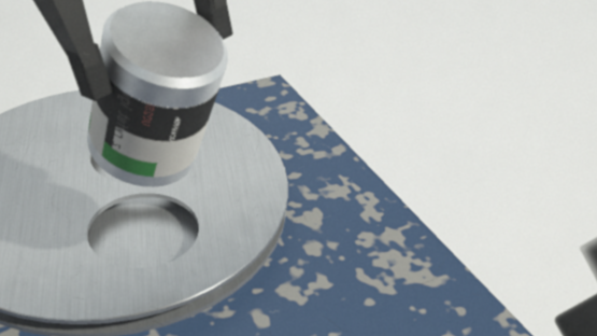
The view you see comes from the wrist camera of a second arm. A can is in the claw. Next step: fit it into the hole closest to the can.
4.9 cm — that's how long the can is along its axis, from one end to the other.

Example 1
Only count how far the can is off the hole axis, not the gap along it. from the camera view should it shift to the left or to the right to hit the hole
to the left
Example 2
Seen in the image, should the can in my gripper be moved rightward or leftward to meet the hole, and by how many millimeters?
Leftward, 2.7 mm
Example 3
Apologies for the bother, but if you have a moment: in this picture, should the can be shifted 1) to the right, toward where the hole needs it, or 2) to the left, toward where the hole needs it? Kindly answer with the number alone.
2
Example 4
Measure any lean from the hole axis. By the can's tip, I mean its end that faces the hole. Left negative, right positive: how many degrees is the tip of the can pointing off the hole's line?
-13°
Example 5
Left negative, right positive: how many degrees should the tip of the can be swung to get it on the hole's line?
13°
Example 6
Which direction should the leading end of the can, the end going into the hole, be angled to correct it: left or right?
right
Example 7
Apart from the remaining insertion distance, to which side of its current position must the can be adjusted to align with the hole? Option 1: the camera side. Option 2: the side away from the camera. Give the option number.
2
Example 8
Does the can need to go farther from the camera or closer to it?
Farther from the camera, by 12.5 mm.
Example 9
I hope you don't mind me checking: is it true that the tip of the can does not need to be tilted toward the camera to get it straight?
No
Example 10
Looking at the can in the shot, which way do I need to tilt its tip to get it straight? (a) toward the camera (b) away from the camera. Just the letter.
a
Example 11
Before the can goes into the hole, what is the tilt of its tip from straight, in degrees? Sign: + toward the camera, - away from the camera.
-12°
